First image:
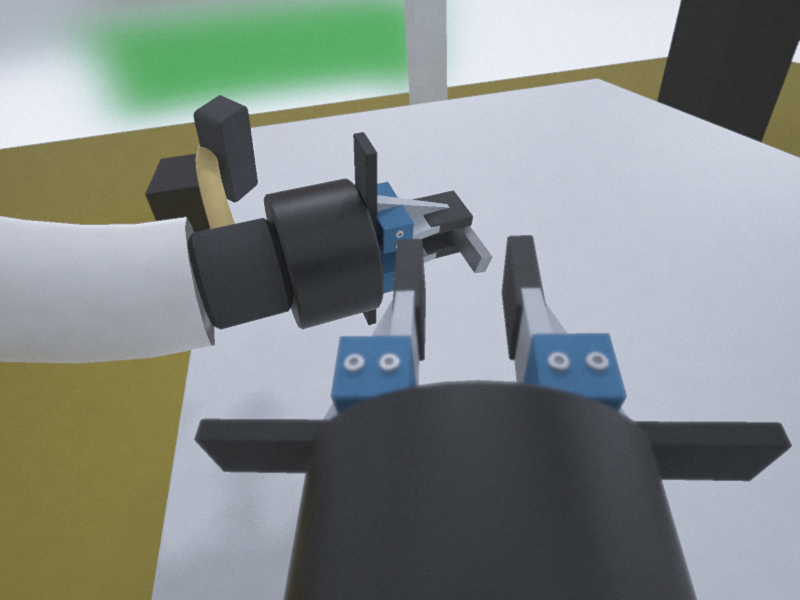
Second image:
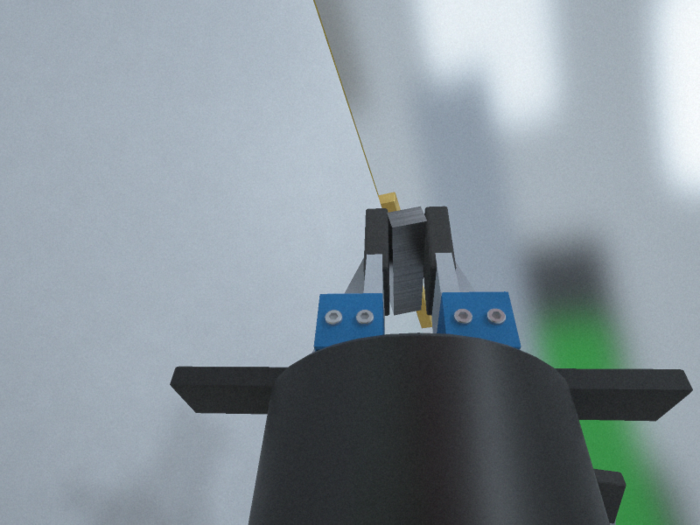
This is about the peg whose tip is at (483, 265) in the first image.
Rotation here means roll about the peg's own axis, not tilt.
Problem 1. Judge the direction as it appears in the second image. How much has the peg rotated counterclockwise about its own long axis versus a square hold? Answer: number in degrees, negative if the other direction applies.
13
